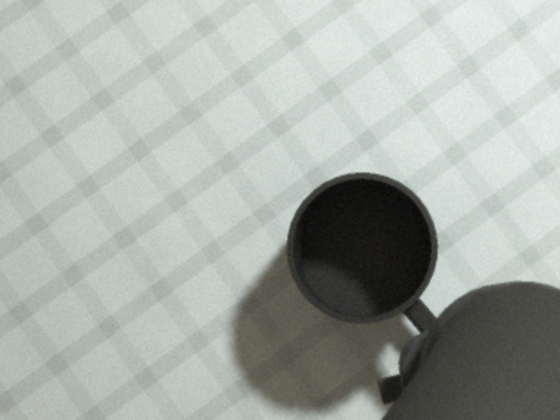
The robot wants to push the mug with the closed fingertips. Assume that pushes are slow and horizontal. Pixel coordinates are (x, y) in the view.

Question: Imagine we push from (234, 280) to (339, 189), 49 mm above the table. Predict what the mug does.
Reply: It slides, and turns clockwise by about 55° (seen from above).
